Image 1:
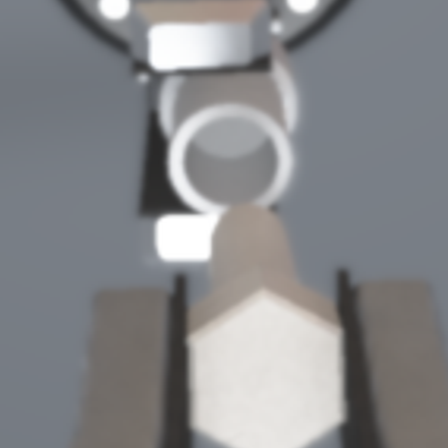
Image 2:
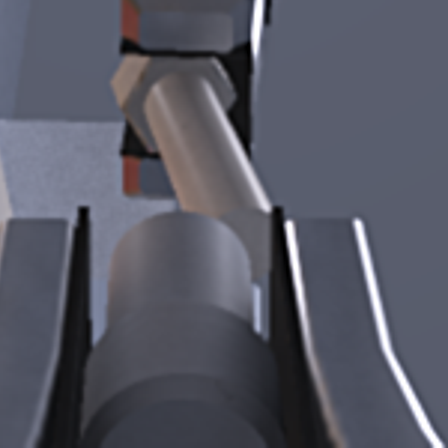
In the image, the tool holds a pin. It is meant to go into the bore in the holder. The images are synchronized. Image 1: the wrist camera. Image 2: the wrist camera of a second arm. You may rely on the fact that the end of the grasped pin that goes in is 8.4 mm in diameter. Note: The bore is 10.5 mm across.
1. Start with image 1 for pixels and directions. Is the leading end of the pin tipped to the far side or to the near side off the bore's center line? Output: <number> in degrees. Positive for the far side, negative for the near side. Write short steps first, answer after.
If it were straight, the pin would be seen about 29° from end-on
It's seen about 17° from end-on
Its back end leans 29 - 17 = 12° to the near side, so its leading end points to the far side
Answer: 12
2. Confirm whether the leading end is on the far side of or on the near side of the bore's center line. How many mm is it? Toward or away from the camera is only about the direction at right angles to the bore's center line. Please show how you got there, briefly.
Image 1: leading end at (247, 244), bore at (230, 161)
Image 2: leading end at (242, 245), bore at (179, 273)
Let g be the gap along the axis, d the offset away from image 1's camera, and s the offset to the right in image 1
s ≈ 1.4 mm
In image 1 it looks 8.4 mm out along the axis: 0.43 g + 0.9 d - 0.01 s = 8.4
In image 2 it looks 2.4 mm out along the axis: 0.59 g - 0.03 d - 0.8 s = 2.4
Solving: g = 6.3 mm, d = 6.3 mm
Answer: far side, 6.3 mm
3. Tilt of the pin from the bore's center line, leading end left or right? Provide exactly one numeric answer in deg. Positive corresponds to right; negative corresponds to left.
-1
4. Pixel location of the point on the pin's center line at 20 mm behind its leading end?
(257, 310)
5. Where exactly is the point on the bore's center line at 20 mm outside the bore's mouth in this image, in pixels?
(234, 256)
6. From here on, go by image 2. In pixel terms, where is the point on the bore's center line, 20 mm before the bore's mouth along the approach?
(177, 154)
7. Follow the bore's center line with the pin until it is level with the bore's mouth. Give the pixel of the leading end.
(246, 286)
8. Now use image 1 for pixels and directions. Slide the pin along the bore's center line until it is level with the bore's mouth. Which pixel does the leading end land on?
(246, 215)
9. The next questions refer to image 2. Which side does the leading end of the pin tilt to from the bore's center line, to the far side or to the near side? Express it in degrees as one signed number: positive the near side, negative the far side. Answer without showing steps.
1
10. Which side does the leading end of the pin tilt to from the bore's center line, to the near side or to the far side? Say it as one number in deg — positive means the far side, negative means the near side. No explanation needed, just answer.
-1
